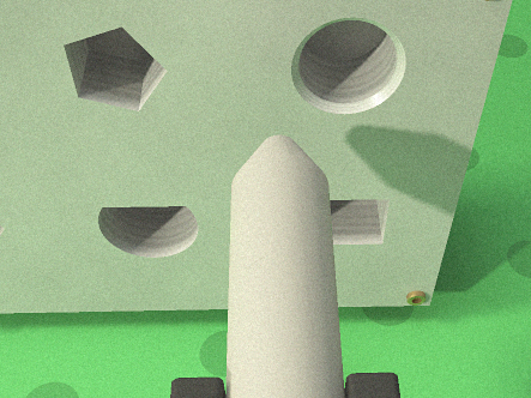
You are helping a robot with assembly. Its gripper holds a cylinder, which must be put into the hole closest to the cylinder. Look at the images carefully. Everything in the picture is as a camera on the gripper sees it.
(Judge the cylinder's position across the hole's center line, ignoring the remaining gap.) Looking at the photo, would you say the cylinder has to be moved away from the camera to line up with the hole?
No

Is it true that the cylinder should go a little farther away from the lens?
No

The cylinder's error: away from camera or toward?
Away from the camera.

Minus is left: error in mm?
-17.2 mm
